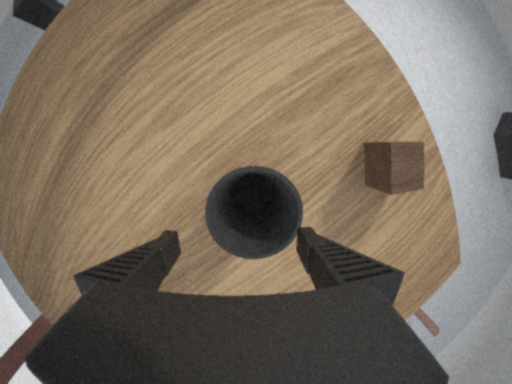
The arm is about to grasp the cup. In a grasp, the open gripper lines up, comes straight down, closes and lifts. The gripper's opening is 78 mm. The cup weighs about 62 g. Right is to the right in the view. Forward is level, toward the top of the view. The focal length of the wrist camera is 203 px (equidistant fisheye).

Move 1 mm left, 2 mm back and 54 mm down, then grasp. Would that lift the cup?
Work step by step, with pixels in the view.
Open fingertips: [196, 219] and [281, 216]
Their height above the table: 62 mm
Way in: a finger hits the cup at [301, 224].
Answer: No.
